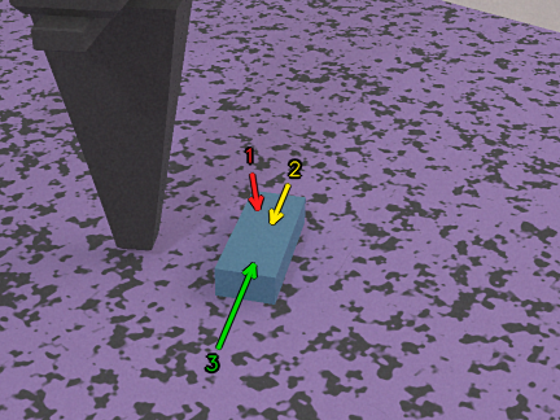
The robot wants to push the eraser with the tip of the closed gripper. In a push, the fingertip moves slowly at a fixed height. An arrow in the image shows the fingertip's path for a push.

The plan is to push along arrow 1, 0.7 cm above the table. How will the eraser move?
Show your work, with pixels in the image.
The push goes from [252, 174] to [257, 208].
In the image, it goes mostly down.
The center of mass is at [263, 243].
The push's line passes through the center of mass.
Pushing down, through the center of mass, slides it with almost no turn.
Answer: It slides along with almost no turn.
